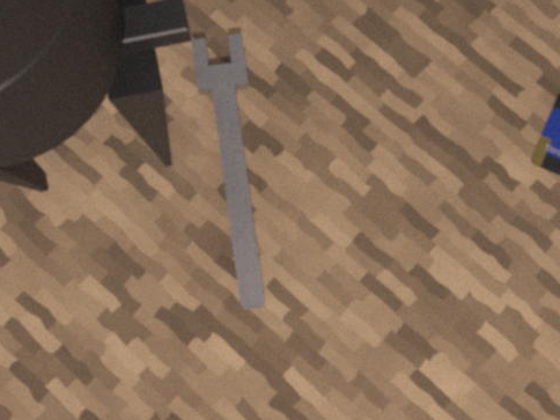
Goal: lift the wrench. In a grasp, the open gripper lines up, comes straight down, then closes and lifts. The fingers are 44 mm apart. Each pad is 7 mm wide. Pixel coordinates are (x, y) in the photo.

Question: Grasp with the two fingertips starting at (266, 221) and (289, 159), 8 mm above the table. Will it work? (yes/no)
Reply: no
